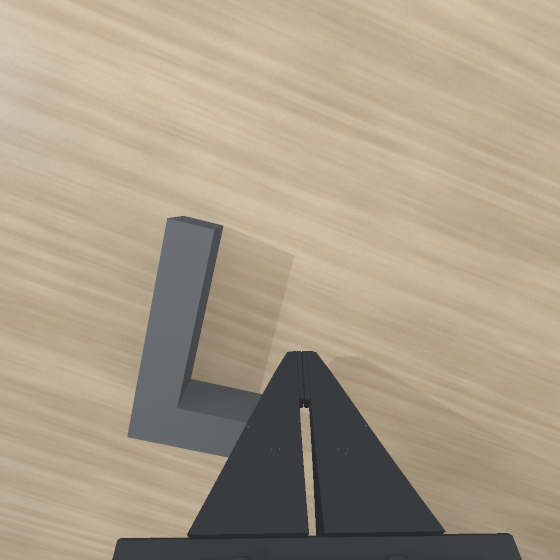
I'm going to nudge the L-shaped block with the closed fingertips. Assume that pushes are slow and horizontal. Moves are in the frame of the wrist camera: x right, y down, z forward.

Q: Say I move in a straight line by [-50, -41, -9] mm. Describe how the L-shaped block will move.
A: It slides, and turns counterclockwise by about 30° (seen from above).
